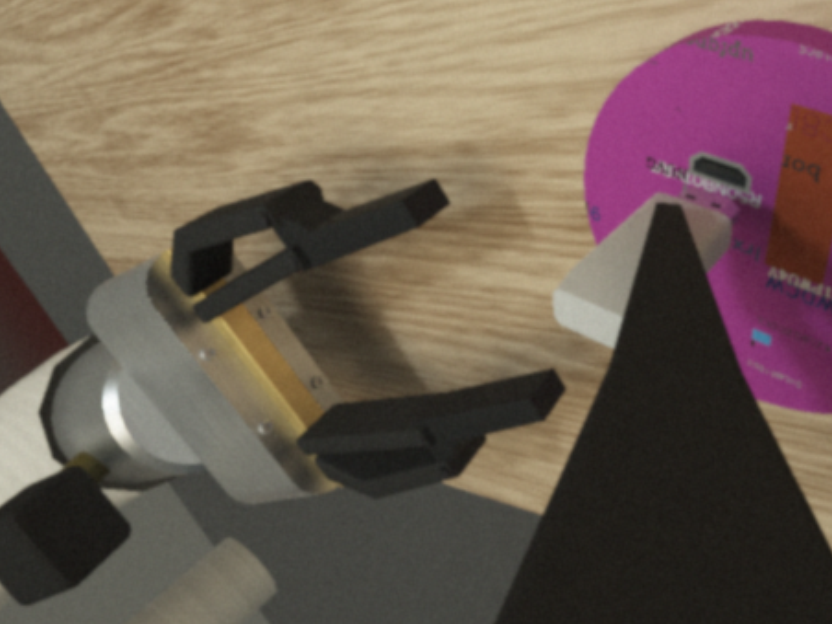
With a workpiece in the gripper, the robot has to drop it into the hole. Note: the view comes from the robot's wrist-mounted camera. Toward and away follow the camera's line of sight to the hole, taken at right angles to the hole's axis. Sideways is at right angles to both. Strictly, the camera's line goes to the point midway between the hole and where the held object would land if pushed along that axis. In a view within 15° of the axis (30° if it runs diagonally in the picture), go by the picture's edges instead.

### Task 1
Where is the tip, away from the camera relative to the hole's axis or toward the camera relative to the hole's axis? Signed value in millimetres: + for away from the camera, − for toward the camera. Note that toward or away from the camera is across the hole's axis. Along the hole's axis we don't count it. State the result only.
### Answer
-6
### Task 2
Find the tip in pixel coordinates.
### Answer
(711, 200)
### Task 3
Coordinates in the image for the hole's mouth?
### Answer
(719, 171)
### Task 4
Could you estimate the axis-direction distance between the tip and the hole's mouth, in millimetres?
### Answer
18 mm
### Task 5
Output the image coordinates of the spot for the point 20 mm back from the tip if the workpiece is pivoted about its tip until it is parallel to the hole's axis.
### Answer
(667, 247)
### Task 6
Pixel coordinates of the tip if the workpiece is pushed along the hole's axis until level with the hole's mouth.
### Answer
(744, 166)
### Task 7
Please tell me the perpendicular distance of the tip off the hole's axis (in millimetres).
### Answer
7 mm
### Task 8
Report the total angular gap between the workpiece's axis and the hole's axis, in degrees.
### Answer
0 degrees
